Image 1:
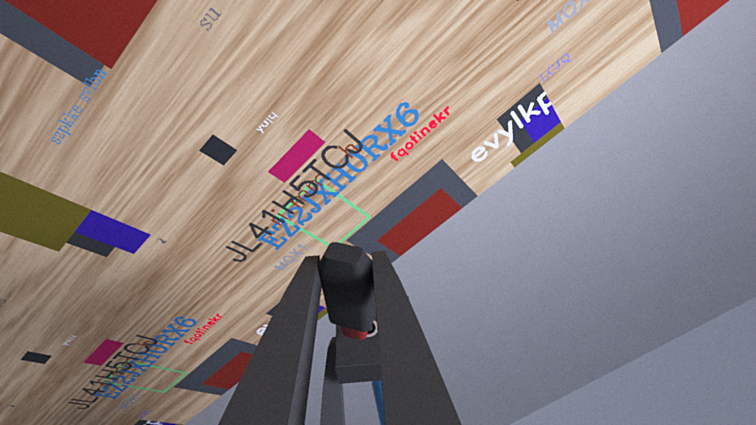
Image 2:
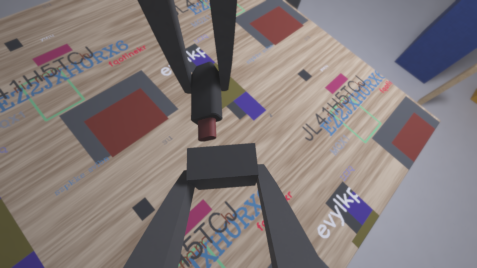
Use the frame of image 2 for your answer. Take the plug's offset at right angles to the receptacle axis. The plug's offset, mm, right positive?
-4 mm
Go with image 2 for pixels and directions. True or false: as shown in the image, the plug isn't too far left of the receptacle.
False
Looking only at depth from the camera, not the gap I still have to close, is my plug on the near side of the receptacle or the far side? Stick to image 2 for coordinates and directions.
It's on the near side.
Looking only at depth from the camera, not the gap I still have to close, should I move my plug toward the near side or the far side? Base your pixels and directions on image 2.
Toward the far side.
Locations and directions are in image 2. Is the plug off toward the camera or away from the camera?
toward the camera
